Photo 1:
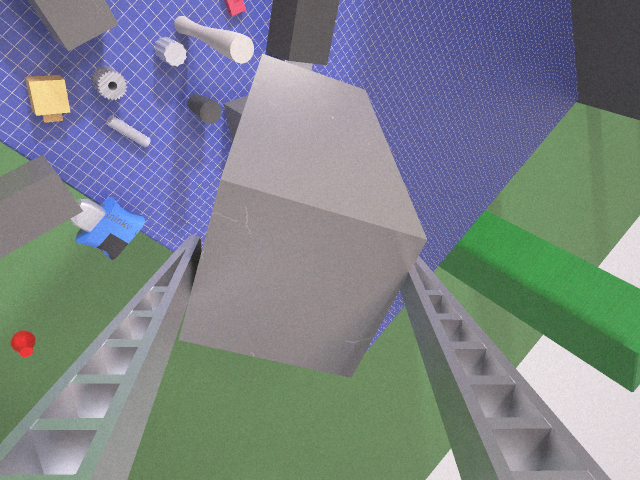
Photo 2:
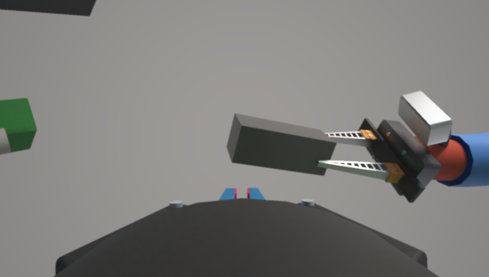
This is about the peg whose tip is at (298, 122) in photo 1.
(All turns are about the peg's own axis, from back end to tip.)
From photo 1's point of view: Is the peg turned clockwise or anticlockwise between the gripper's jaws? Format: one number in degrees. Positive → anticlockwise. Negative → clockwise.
-17
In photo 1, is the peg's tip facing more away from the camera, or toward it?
away
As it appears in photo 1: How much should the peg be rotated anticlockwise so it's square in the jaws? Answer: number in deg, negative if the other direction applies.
+17
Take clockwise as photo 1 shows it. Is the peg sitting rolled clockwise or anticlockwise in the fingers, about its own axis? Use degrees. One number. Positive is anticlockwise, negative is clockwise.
-17
